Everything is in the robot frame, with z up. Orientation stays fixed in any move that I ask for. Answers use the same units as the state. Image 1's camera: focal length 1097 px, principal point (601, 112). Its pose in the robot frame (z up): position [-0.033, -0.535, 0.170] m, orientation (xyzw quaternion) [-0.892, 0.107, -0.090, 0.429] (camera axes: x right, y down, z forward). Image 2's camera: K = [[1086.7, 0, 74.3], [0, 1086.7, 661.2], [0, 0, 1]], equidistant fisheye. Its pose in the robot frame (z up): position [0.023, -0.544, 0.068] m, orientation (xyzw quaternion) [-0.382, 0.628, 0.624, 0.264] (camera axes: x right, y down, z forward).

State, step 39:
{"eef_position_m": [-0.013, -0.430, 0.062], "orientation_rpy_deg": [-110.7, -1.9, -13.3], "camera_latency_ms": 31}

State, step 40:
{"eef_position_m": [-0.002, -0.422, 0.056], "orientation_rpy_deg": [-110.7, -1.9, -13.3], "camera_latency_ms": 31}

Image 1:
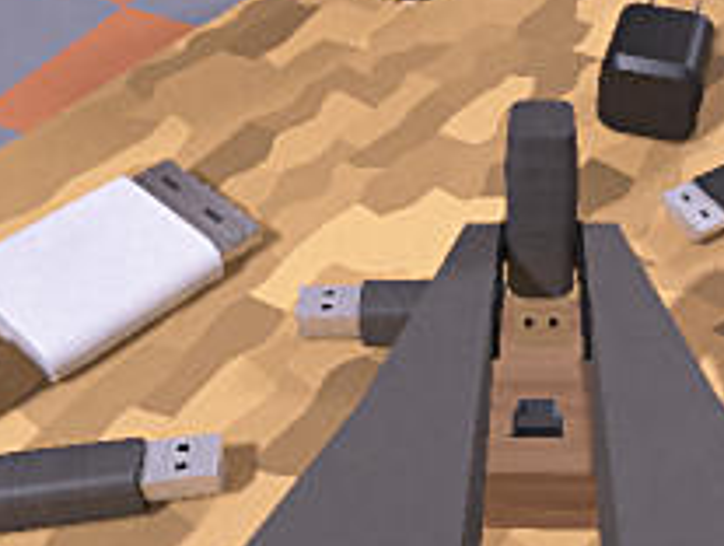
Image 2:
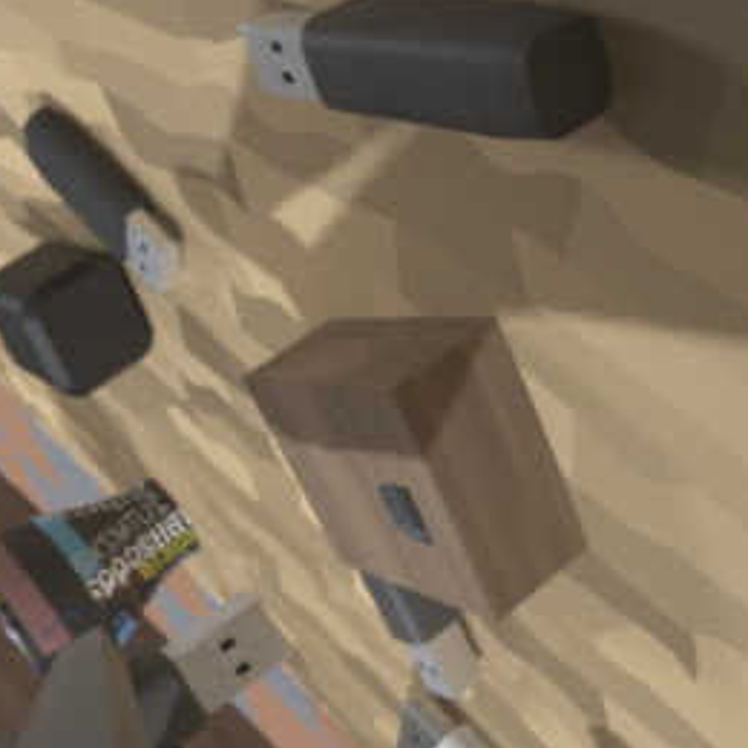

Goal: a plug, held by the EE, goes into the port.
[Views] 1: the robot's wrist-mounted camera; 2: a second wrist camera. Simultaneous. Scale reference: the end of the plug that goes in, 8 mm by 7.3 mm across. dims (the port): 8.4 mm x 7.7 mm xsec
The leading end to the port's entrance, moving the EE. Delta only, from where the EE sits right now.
[0.000, 0.000, -0.022]
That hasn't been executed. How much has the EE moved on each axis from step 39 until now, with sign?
[0.011, 0.008, -0.006]
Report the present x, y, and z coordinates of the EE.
[-0.002, -0.422, 0.056]
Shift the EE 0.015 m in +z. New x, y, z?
[-0.002, -0.422, 0.071]
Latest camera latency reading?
31 ms
